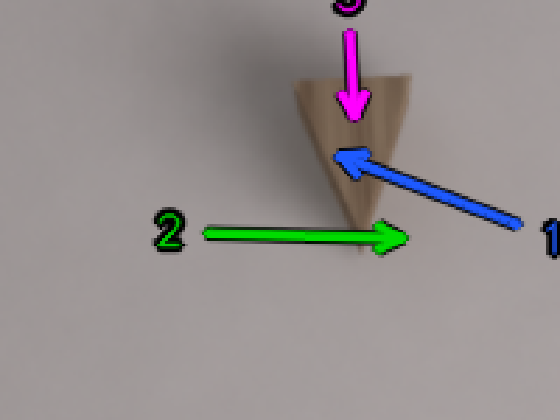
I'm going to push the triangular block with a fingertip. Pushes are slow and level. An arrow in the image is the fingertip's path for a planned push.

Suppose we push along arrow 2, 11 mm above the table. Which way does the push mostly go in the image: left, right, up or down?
right

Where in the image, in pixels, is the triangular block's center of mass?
(355, 144)

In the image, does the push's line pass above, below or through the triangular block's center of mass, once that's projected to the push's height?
Below it

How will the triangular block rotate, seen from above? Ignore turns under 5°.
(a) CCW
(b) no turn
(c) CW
a
